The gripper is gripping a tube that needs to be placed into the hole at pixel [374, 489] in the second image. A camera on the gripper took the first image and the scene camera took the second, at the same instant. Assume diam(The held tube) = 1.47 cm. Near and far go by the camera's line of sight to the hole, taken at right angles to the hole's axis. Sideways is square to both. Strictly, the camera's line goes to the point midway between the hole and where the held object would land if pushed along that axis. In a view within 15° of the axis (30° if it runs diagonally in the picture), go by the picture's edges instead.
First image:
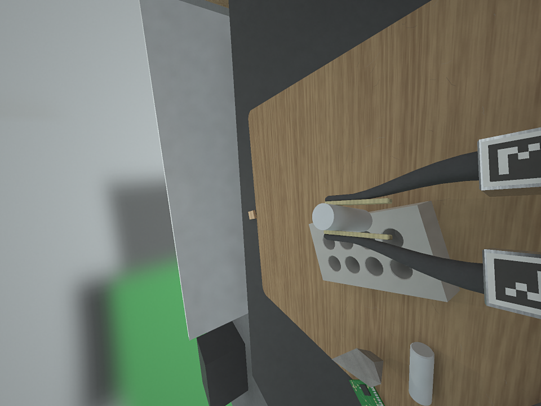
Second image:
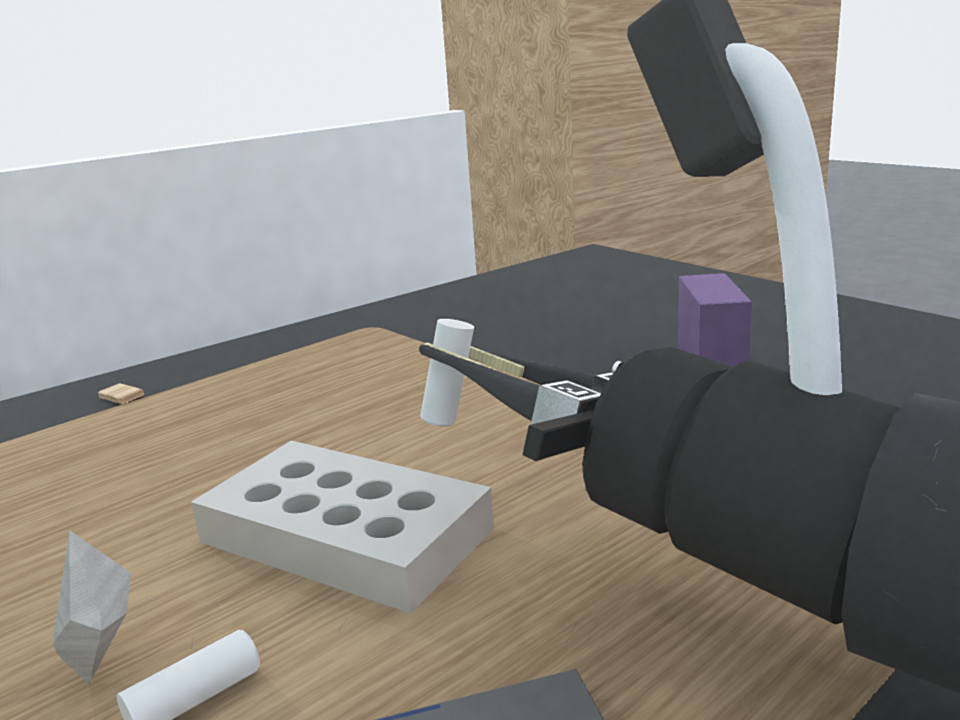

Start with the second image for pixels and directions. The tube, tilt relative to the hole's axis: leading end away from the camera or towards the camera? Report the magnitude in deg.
Towards, 5°
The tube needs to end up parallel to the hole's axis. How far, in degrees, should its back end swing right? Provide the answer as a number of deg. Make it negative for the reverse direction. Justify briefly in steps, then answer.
Leading end at (437, 420)
30 mm back along its center line: (450, 350)
If it were straight, that would be at (431, 352)
The difference has a component of 20.0 px right
At about 2.51 px/mm, that's 20.0 / 2.51 = 8.0 mm
Its back end leans asin(8.0 / 30) = 15° that way, so its leading end points left
=> -15
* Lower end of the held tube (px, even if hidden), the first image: (362, 220)
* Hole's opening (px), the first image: (366, 240)
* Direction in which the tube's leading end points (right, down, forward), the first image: [0.79, 0.11, 0.60]
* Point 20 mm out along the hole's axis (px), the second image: (368, 446)
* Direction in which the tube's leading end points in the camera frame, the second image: [-0.19, 0.95, 0.24]
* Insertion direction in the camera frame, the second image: [0.07, 0.93, 0.36]
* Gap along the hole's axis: 27.2 mm
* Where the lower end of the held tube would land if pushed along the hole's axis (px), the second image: (443, 478)
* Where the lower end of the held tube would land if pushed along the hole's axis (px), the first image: (385, 213)
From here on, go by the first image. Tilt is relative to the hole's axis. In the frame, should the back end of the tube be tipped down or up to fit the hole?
down
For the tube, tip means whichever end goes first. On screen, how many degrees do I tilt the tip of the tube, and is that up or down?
11°, up
